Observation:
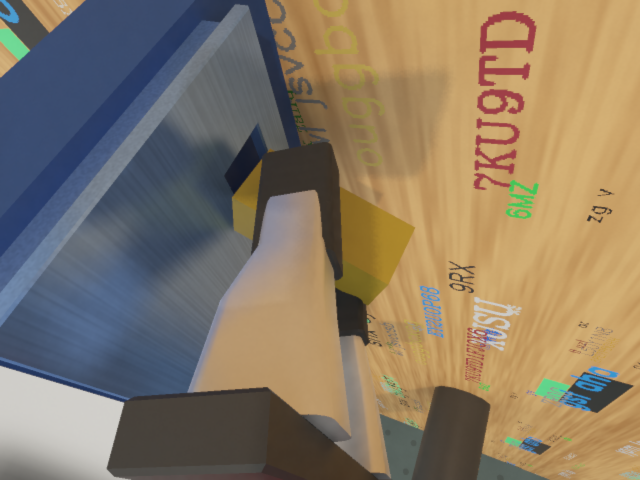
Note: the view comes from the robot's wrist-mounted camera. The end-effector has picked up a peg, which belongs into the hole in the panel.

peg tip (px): (251, 190)
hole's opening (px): (251, 171)
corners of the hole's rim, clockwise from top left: (257, 124), (273, 168), (246, 215), (225, 175)
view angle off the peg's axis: 74°
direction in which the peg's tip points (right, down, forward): [-0.87, -0.49, 0.07]
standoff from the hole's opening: 3.2 mm
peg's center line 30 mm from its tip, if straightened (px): (371, 222)
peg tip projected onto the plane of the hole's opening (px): (239, 187)
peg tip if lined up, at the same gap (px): (263, 174)
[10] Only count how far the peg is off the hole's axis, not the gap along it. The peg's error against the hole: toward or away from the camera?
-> Toward
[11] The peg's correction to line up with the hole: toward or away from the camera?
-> Away
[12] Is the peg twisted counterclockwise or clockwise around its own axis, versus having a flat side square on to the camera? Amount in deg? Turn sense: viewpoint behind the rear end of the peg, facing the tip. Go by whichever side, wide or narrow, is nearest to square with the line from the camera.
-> clockwise, 28°
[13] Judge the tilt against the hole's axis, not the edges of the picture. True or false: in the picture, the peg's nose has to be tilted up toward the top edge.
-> False
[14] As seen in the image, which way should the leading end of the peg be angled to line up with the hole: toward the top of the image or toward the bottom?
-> bottom
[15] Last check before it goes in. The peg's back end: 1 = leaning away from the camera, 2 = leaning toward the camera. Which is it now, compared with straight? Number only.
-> 1
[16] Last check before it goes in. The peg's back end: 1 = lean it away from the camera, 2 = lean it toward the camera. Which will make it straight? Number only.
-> 2
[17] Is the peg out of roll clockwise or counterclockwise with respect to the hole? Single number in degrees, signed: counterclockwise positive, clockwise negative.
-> -2
